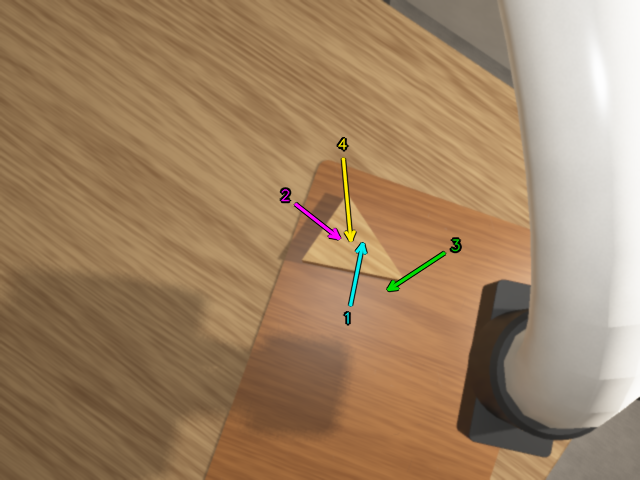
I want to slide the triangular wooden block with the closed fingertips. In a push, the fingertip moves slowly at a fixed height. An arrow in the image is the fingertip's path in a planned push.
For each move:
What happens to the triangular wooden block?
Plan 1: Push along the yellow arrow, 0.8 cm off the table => It slides along with almost no turn.
